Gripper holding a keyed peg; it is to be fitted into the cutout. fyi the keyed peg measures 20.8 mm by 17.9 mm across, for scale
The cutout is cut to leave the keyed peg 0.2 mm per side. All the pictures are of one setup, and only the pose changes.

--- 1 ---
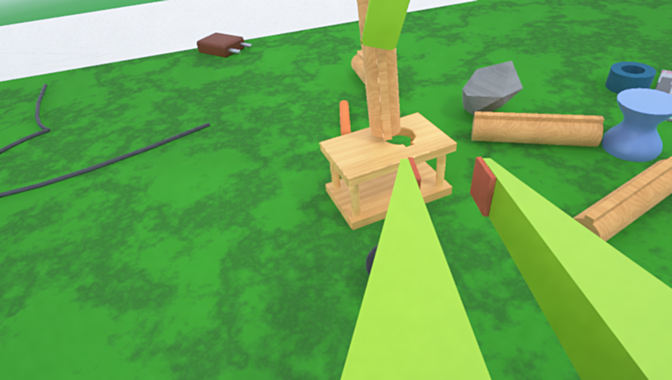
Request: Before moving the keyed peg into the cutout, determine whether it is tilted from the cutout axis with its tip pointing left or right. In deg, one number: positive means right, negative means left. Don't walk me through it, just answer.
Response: 3
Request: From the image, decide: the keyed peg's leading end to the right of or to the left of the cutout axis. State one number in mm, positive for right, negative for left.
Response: -8.3
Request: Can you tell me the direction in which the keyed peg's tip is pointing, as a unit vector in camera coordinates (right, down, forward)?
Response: [0.14, 0.79, 0.59]

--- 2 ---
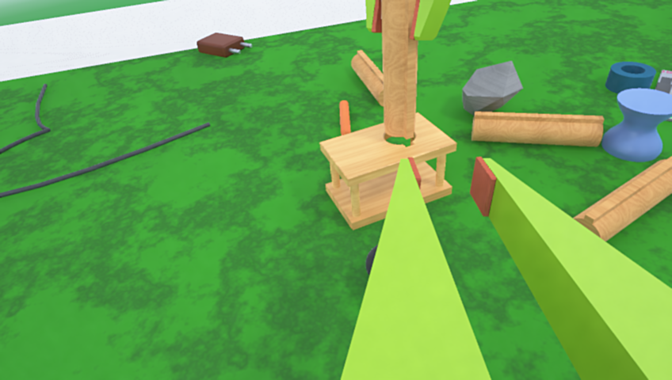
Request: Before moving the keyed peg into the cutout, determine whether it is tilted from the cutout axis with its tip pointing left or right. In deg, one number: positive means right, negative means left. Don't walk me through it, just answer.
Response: 0
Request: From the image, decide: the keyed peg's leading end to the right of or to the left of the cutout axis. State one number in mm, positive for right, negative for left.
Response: 0.0
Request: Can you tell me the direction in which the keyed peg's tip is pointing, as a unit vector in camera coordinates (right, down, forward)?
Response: [0.09, 0.77, 0.63]

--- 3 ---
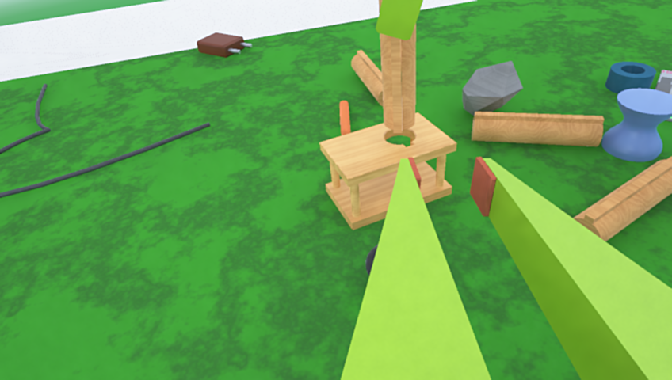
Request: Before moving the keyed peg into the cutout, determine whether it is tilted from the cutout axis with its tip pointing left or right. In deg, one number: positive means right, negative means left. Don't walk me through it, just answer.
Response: 1
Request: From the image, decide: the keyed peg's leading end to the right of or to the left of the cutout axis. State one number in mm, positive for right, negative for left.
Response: 0.0
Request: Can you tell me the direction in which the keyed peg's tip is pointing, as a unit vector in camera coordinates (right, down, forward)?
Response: [0.11, 0.78, 0.61]

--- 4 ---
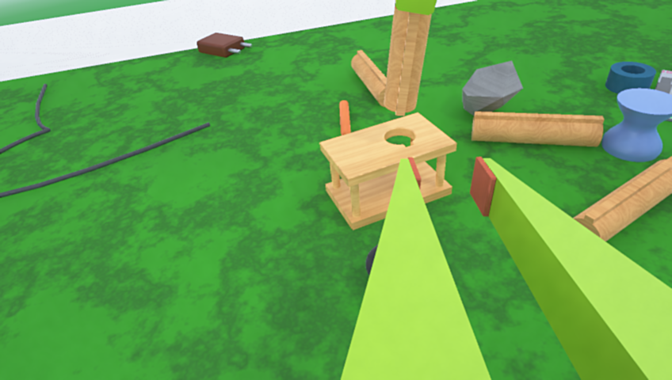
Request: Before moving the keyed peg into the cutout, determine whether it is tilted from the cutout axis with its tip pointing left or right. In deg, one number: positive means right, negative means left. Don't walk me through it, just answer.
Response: -7
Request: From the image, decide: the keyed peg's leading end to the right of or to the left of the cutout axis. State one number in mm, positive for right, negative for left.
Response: 0.1
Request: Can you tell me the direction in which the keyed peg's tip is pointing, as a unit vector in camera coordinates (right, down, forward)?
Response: [-0.02, 0.73, 0.68]

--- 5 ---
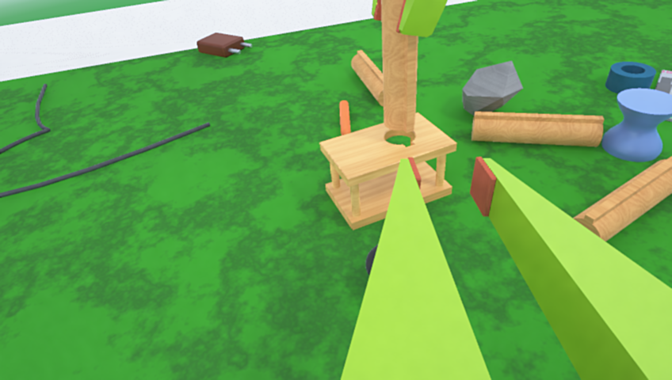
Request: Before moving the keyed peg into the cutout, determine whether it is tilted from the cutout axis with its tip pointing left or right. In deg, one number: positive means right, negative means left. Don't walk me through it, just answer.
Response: 0
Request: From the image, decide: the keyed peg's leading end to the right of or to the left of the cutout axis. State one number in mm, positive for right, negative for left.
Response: 0.0
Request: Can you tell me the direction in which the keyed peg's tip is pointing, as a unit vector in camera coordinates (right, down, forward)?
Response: [0.09, 0.77, 0.63]
